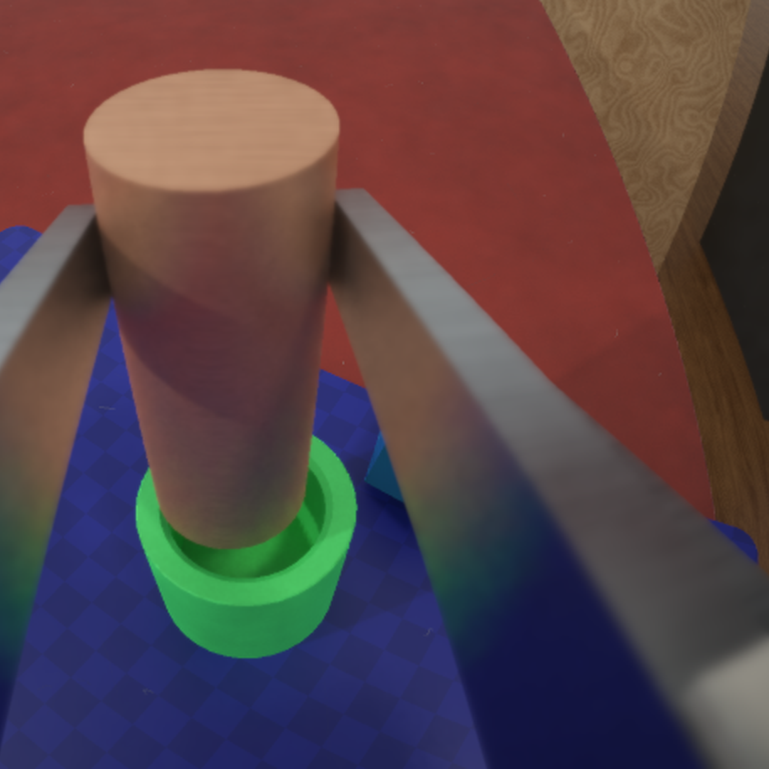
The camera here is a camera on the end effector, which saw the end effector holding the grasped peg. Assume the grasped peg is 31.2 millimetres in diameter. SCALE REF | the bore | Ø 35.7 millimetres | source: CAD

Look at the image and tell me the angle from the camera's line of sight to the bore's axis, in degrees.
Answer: 26.7 degrees
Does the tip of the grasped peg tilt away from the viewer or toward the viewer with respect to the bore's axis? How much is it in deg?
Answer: Toward, 1.4 degrees
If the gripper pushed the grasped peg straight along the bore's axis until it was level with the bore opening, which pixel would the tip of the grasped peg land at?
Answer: (232, 505)
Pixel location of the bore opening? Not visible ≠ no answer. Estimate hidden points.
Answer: (245, 503)
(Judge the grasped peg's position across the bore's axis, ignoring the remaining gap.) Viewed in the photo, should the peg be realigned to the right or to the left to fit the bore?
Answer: Right
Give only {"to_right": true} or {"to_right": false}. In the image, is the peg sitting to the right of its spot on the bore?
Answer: {"to_right": false}
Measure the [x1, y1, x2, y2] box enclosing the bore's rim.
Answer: [165, 439, 325, 576]
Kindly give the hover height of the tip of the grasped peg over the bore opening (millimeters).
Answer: 10.6 mm
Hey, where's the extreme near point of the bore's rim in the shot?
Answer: (250, 576)
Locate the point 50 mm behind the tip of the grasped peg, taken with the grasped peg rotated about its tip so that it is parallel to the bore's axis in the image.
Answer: (219, 325)
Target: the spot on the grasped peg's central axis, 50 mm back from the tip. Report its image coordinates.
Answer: (221, 320)
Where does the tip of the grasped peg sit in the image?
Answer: (230, 483)
